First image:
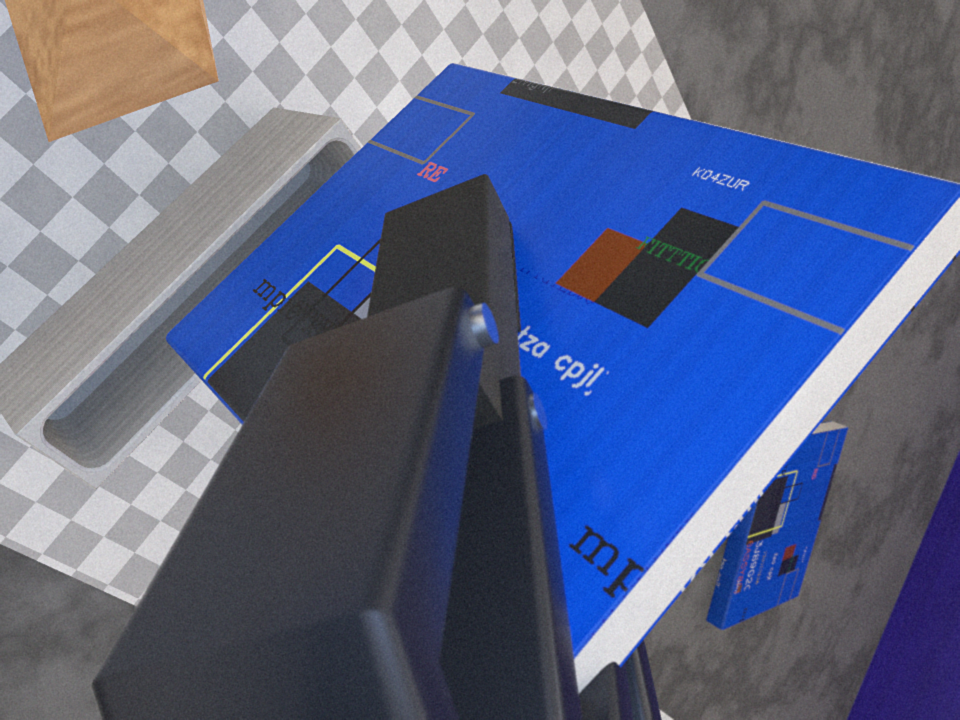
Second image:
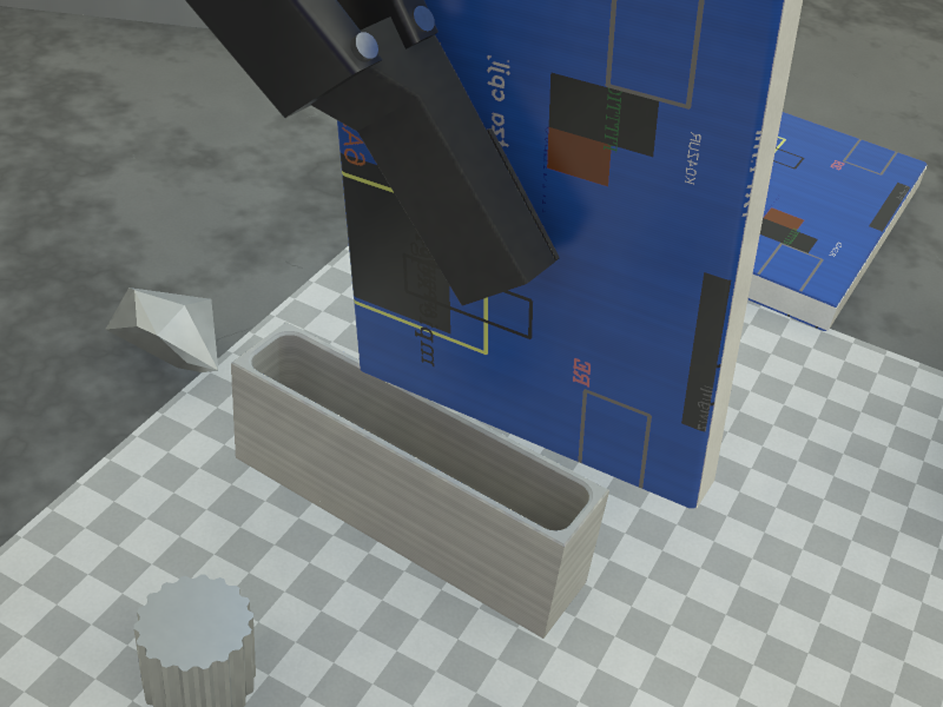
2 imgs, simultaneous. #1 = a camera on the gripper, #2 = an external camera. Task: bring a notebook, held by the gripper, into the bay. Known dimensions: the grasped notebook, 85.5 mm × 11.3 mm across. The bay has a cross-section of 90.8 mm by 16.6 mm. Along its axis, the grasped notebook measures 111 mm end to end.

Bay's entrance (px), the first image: (222, 298)
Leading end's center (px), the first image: (329, 211)
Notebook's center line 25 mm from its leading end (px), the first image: (391, 245)
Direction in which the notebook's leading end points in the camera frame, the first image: [-0.60, -0.39, 0.70]
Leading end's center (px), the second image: (527, 421)
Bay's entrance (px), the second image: (413, 423)
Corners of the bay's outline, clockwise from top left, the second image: (243, 361), (287, 328), (596, 490), (560, 534)
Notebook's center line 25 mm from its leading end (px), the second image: (530, 334)
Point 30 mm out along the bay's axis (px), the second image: (421, 325)
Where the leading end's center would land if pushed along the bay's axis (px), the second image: (519, 465)
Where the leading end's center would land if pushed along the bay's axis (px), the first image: (297, 201)
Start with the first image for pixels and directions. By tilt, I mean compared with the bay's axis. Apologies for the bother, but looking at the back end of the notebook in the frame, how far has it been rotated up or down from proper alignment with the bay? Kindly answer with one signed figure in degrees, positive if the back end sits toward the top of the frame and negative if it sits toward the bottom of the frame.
-5.9°
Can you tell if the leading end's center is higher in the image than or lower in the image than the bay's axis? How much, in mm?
27 mm higher
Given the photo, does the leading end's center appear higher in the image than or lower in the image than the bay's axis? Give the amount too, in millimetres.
27 mm higher
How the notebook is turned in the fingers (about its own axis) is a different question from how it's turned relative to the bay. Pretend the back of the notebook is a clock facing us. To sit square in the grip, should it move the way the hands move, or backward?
It should move the way the hands move, 5.1°.
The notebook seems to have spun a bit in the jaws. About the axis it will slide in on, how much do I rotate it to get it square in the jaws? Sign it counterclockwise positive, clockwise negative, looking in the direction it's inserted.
-5.1°
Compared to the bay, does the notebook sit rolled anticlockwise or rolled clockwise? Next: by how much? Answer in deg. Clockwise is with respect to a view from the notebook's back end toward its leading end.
1.4° anticlockwise
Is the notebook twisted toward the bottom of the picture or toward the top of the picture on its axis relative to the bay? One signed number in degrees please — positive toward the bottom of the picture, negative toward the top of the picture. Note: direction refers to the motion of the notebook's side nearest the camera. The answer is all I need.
1.4
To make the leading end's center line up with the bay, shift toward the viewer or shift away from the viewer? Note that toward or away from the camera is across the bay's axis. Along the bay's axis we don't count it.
Toward
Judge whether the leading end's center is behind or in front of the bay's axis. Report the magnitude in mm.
7 mm behind
